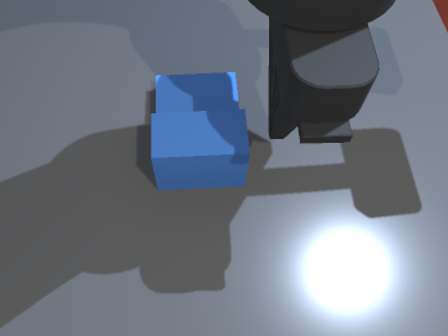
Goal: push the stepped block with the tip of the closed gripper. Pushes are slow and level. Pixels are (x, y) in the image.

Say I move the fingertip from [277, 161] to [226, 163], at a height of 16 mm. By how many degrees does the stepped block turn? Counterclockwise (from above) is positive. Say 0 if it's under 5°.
-11

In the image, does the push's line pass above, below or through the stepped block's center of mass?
Below it

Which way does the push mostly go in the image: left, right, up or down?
left
